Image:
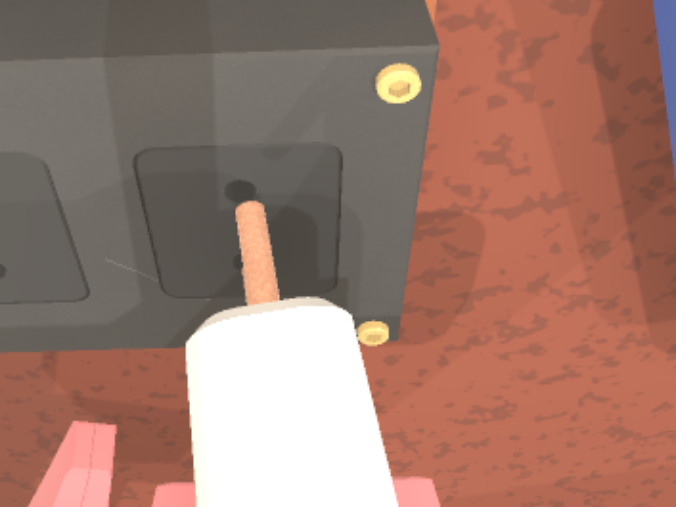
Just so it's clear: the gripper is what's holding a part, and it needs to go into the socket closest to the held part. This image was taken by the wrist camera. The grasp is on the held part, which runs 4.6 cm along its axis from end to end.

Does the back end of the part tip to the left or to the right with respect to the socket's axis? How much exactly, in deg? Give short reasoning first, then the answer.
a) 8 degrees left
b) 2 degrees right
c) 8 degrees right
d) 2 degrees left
Tip at (251, 237)
30 mm back along its center line: (283, 437)
If it were straight, that would be at (250, 429)
The difference has a component of 33.3 px to the right
At about 7.58 px/mm, that's 33.3 / 7.58 = 4.4 mm
Its back end leans asin(4.4 / 30) = 8° that way, so its tip points to the left
Answer: c
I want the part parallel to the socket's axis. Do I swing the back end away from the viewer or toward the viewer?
toward
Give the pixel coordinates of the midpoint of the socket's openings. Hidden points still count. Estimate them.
(243, 228)
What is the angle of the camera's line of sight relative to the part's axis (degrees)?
61 degrees
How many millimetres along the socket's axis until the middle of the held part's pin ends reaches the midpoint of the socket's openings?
3.2 mm
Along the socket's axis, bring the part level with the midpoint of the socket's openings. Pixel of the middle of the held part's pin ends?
(252, 222)
